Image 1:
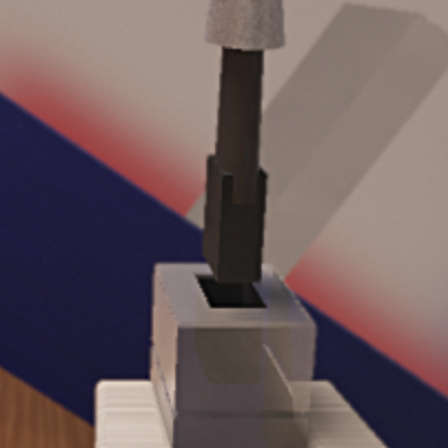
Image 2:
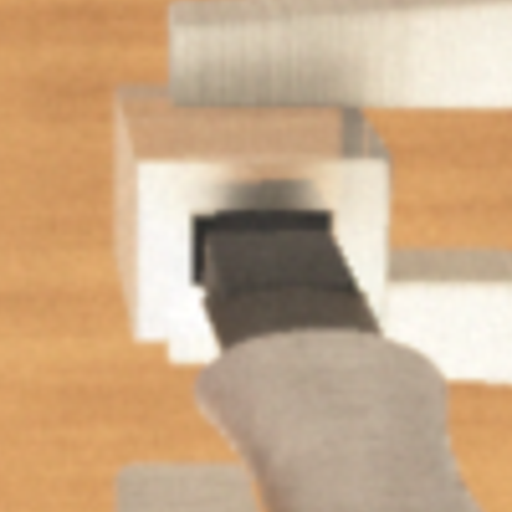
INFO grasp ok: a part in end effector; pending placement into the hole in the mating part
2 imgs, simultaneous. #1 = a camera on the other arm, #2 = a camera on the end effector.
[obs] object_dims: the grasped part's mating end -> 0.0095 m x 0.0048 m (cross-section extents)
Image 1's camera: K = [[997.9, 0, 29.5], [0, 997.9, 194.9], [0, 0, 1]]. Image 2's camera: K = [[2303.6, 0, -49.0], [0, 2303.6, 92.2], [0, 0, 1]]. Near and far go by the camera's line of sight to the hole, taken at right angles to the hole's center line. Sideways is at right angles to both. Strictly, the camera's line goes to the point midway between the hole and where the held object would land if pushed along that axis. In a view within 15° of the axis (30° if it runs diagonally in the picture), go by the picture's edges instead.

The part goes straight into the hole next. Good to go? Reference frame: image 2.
Yes. It's lined up and straight, so slide it straight in.
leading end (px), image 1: [230, 268]
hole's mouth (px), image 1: [229, 290]
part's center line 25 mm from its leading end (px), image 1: [242, 46]
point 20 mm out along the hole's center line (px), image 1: [238, 116]
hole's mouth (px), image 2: [262, 249]
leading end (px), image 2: [266, 260]
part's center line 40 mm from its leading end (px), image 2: [358, 480]
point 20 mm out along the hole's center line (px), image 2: [301, 343]
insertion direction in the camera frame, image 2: [0.00, -0.25, 0.97]
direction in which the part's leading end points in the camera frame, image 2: [0.00, -0.25, 0.97]
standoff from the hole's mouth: 3 mm
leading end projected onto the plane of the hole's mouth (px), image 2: [262, 249]
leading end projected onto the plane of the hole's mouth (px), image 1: [229, 290]
